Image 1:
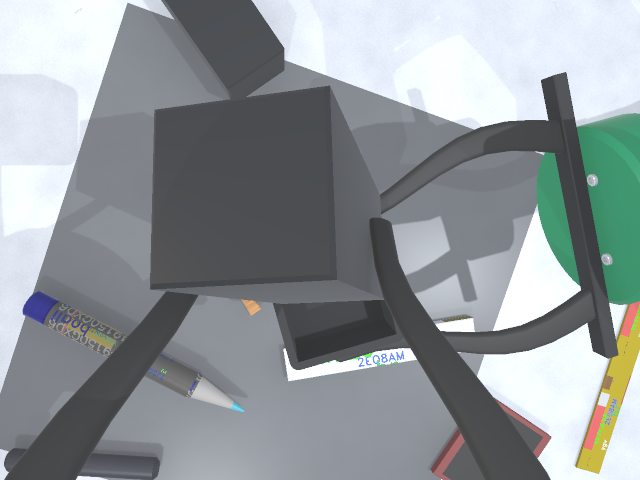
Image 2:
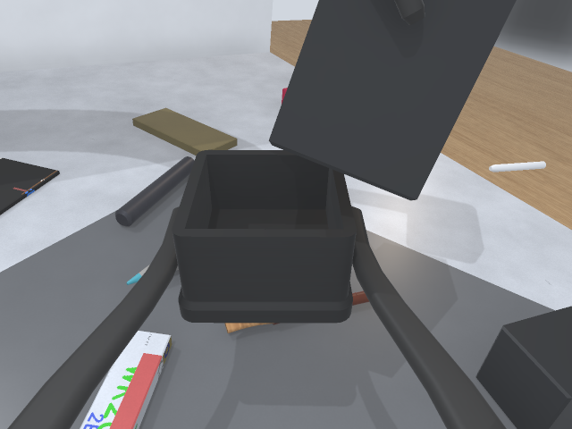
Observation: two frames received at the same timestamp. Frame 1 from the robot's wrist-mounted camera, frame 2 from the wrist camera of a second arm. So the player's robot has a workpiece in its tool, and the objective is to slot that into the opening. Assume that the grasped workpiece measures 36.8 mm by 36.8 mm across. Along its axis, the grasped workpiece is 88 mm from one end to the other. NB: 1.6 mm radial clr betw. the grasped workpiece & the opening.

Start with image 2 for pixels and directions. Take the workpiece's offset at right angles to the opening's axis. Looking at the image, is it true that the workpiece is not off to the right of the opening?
No
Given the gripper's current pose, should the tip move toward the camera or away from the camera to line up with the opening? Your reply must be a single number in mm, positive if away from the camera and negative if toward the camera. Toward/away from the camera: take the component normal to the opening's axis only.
1.6
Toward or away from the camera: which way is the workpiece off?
Toward the camera
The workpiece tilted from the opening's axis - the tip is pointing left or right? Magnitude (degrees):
Left, 18.9 degrees
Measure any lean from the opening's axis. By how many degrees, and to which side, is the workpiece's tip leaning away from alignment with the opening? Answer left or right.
18.9 degrees, left
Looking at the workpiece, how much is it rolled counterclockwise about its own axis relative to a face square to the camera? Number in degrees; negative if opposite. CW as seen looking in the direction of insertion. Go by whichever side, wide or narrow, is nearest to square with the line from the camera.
3.0
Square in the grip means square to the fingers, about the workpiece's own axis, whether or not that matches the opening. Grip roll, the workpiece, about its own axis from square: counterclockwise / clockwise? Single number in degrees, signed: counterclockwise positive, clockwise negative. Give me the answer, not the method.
2.5
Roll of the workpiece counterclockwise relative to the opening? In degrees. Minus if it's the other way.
-11.8
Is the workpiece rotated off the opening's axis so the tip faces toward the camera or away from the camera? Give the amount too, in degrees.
Toward, 15.5 degrees
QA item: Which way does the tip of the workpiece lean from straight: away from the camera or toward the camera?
The tip leans 15.5° toward the camera.
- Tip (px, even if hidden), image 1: [331, 250]
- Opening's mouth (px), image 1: [334, 299]
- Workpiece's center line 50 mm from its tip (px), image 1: [292, 224]
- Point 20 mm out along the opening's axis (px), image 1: [342, 313]
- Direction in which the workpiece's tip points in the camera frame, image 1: [0.23, 0.16, 0.96]
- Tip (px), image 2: [342, 159]
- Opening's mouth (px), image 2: [266, 187]
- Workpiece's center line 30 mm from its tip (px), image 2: [389, 48]
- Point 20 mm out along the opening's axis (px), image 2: [265, 122]
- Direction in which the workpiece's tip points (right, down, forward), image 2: [-0.35, 0.88, 0.33]
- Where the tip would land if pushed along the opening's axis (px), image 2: [339, 192]
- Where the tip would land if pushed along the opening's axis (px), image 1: [328, 246]
